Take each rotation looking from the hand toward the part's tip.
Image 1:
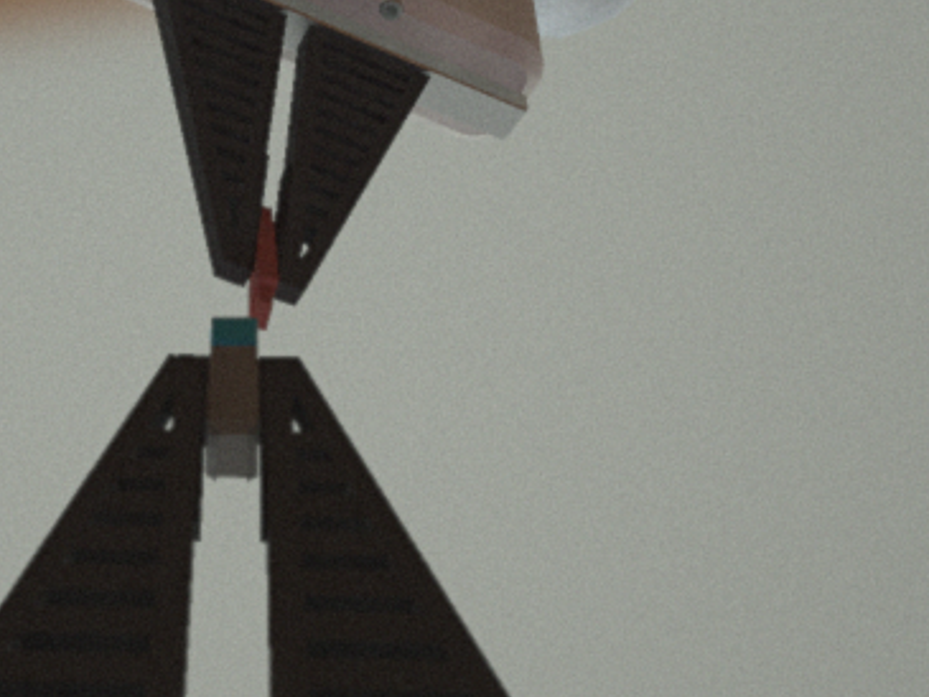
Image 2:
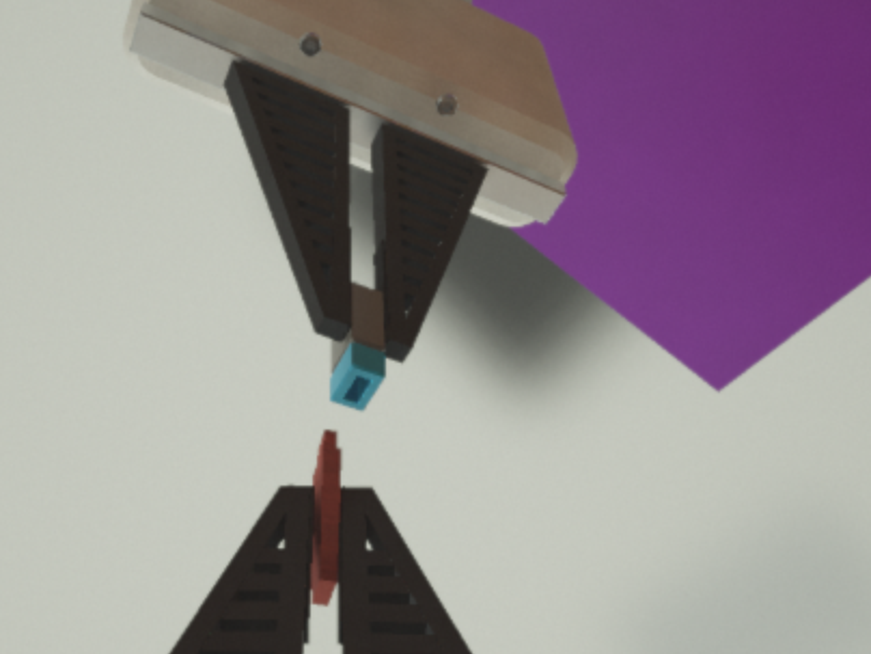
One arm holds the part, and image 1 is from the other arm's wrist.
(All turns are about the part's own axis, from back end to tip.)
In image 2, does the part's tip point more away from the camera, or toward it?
away
